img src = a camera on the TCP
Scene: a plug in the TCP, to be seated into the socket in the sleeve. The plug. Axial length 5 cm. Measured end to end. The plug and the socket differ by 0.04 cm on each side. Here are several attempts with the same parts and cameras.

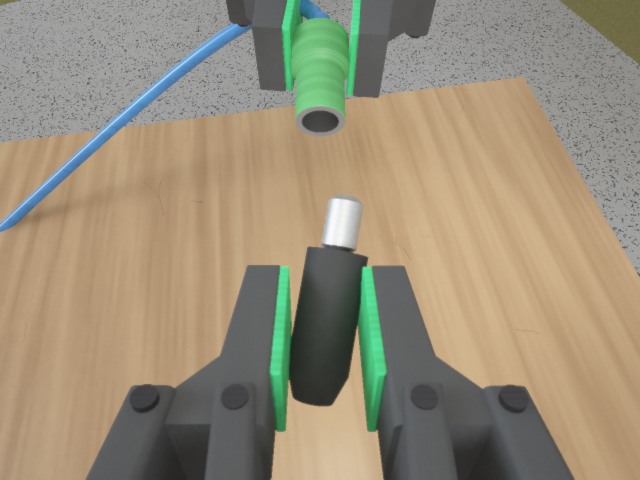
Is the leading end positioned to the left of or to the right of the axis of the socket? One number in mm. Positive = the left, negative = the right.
-7
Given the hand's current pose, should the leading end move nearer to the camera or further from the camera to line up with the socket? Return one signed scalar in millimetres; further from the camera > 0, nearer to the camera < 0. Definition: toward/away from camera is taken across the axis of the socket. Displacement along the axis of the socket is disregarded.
-4
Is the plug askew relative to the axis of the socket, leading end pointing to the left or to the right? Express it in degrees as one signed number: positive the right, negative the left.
+10
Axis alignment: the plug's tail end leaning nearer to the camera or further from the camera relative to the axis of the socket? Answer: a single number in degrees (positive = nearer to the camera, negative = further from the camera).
-15
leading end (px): (346, 198)
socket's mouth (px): (320, 121)
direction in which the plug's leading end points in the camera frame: [0.17, -0.98, 0.09]
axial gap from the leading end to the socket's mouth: 21 mm

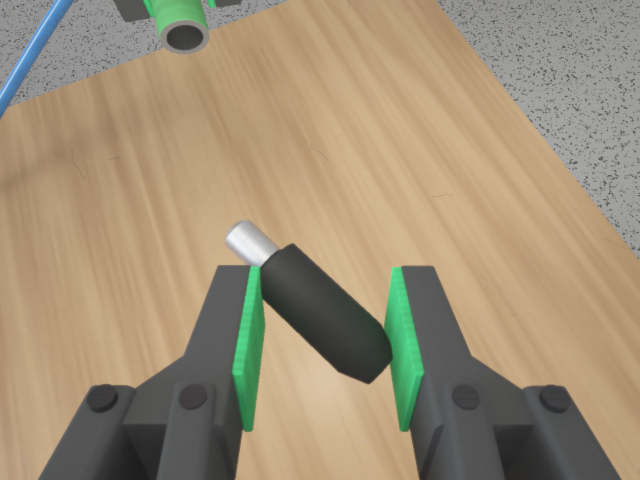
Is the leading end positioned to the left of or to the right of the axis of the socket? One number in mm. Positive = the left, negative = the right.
-1
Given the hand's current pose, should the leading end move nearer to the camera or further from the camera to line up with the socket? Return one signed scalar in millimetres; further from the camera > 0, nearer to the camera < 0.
-6
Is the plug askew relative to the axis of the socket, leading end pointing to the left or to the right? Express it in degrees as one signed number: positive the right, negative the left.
-31
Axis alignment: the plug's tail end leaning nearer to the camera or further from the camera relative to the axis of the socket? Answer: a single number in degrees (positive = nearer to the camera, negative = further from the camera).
+5
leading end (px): (234, 229)
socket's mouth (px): (185, 38)
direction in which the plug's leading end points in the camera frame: [-0.73, -0.66, 0.16]
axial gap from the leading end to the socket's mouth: 54 mm

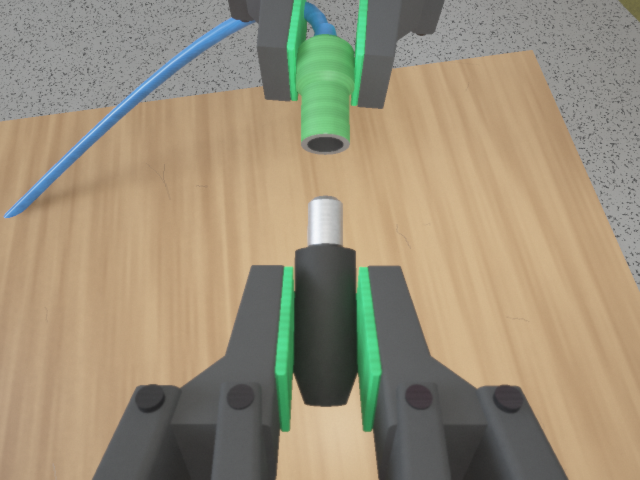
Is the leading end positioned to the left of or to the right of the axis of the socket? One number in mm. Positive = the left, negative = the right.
0
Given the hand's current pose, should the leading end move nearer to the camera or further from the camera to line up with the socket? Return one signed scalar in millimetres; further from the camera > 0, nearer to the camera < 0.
0
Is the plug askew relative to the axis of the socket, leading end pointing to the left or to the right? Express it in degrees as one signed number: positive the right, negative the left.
0
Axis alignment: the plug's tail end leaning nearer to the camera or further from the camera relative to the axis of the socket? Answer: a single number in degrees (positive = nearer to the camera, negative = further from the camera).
0
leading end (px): (325, 199)
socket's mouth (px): (325, 144)
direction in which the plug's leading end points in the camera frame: [0.00, -0.98, 0.22]
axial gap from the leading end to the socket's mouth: 15 mm

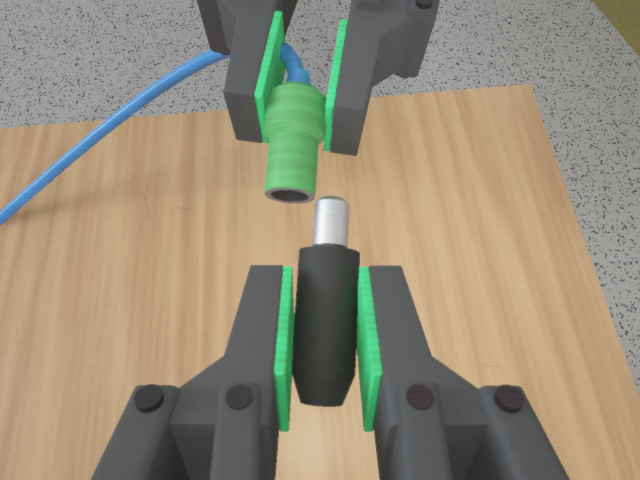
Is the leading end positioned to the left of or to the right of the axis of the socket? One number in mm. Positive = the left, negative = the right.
-11
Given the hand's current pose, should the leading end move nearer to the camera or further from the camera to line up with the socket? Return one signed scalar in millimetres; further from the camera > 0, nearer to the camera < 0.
0
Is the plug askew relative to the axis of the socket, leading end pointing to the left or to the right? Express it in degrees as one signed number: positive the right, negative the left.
0
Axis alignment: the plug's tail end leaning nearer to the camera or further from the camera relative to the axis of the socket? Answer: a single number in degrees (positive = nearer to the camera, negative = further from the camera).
0
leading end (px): (332, 199)
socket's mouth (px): (289, 195)
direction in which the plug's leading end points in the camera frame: [0.06, -0.98, 0.21]
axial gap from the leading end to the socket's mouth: 0 mm

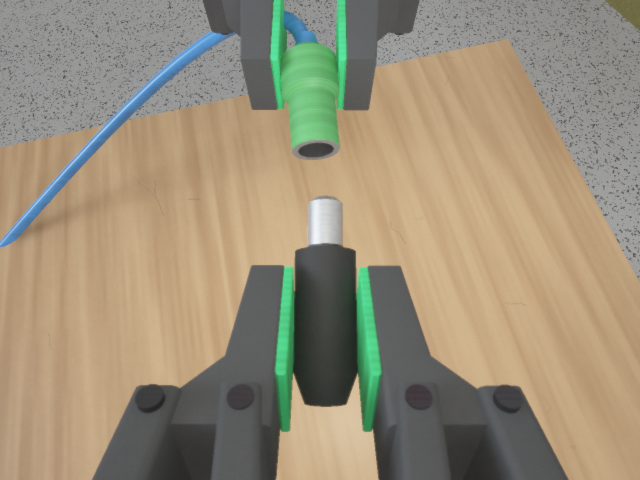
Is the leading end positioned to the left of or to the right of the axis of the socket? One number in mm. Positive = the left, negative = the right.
-1
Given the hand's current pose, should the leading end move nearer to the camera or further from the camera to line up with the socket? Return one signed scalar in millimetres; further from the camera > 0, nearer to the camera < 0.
+2
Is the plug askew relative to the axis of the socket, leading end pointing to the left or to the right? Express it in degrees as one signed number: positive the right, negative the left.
+5
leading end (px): (325, 199)
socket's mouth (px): (315, 150)
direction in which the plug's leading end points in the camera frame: [0.00, -0.98, 0.22]
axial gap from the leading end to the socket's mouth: 15 mm

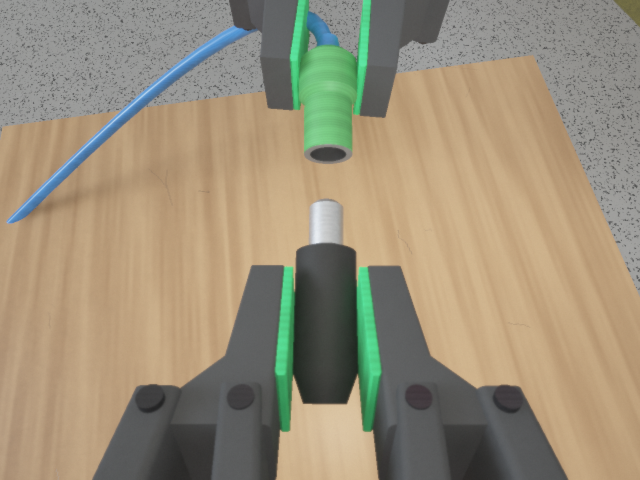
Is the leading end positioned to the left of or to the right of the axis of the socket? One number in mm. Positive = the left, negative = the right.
0
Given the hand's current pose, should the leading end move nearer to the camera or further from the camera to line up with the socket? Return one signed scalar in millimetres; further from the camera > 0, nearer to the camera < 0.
-2
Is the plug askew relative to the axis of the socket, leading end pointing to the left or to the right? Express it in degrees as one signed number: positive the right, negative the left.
0
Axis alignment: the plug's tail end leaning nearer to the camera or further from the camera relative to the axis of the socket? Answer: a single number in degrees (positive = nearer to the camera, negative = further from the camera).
+7
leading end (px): (326, 203)
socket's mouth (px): (328, 154)
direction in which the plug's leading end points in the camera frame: [0.01, -0.94, 0.34]
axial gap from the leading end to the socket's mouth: 13 mm

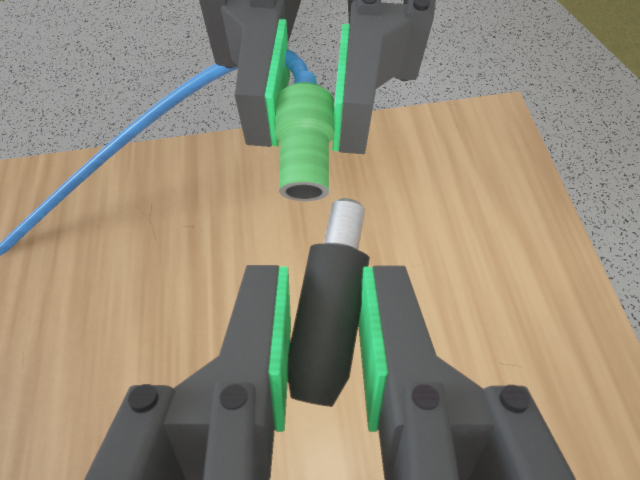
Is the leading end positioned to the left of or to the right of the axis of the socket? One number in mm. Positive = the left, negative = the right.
-12
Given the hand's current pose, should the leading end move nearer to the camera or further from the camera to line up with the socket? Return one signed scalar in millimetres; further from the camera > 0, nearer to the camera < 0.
-1
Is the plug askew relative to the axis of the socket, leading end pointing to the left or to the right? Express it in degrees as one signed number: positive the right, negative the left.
+11
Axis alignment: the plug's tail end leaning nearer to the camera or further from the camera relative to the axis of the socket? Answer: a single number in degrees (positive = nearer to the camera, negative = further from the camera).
0
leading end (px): (349, 203)
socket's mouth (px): (304, 191)
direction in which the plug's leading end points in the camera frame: [0.19, -0.94, 0.27]
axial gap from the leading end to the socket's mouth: 3 mm

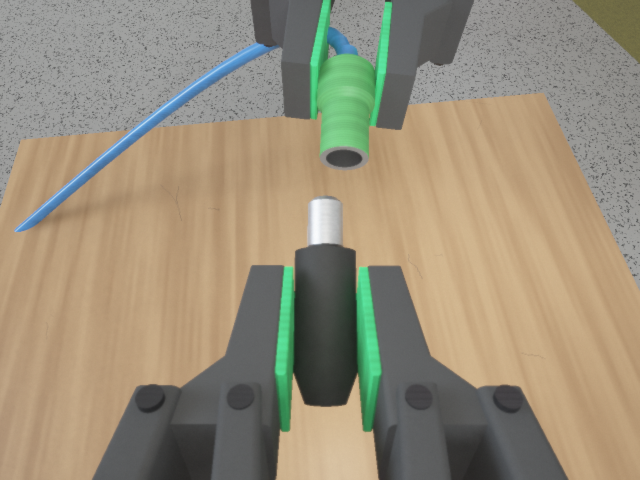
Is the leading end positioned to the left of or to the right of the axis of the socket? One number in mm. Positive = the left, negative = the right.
+5
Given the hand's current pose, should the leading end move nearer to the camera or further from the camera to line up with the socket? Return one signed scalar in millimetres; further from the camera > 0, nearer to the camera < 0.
0
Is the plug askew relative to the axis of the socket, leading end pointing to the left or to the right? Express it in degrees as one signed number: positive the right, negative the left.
-2
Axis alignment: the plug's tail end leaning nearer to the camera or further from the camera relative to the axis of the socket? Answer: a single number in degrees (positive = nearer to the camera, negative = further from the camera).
-6
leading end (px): (325, 199)
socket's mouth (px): (344, 158)
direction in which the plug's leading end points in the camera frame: [0.00, -0.98, 0.22]
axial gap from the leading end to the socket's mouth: 12 mm
